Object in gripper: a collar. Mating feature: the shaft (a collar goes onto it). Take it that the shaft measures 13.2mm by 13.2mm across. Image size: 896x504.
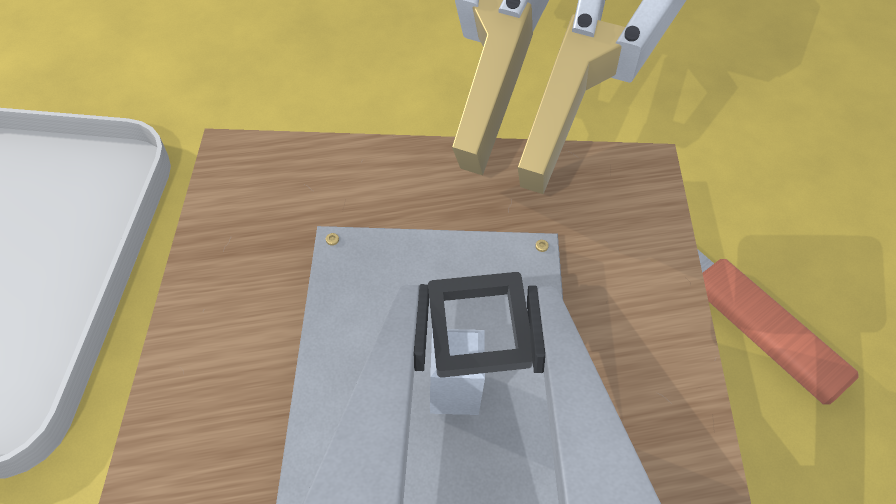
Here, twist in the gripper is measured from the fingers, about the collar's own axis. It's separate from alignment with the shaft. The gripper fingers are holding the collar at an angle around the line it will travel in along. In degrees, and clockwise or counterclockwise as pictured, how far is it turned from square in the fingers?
7.1 degrees, counterclockwise
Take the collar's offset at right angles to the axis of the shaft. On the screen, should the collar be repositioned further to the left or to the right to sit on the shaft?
It should be repositioned further to the left.
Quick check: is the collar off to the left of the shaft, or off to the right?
It's off to the right.
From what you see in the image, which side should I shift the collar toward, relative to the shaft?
The left
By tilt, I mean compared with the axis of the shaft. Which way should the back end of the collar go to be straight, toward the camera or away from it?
Away from the camera, by 7.9°.
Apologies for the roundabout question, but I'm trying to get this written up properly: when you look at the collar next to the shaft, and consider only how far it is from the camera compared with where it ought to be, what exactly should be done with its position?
Move it closer to the camera
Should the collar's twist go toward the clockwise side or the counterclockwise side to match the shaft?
clockwise
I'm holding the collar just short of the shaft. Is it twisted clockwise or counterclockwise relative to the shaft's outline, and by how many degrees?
Counterclockwise, 7.1 degrees.
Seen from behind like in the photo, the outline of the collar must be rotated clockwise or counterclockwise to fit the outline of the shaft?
clockwise
